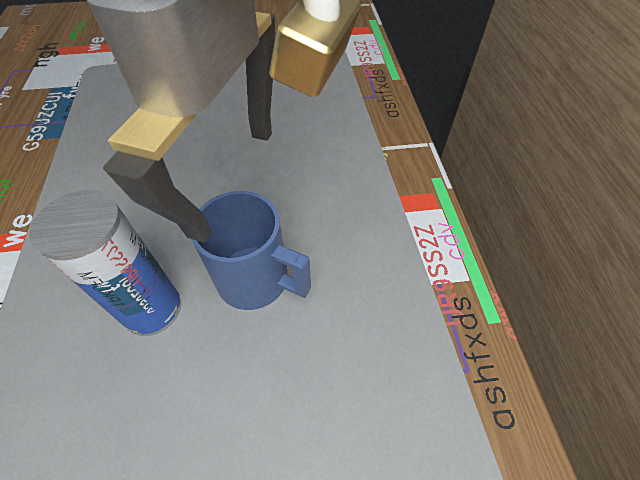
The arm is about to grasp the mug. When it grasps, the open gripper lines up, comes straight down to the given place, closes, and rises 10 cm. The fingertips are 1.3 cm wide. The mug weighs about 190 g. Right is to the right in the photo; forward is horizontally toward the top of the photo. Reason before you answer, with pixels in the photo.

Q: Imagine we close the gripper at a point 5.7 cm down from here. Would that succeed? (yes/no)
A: Open fingertips: (222, 273) and (268, 190)
Their height above the table: 7.8 cm
Way in: clear.
The fingers overlap it by 0.8 cm from their tips.
Width at the pads: 6.9 cm
Once gripped, the pads press on it about 10° from head-on.
Weight: about 190 g
Center of mass: (251, 259), 0.2 cm horizontally from the middle of where it's gripped
The pads can hold that.
Answer: yes
